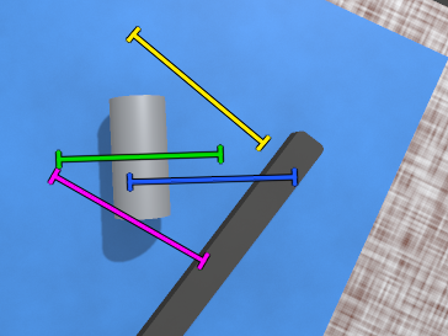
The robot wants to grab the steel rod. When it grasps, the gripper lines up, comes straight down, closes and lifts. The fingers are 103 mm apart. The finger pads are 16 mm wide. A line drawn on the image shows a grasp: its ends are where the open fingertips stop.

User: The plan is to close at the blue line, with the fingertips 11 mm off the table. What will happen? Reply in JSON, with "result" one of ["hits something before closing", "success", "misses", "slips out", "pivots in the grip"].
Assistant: {"result": "hits something before closing"}
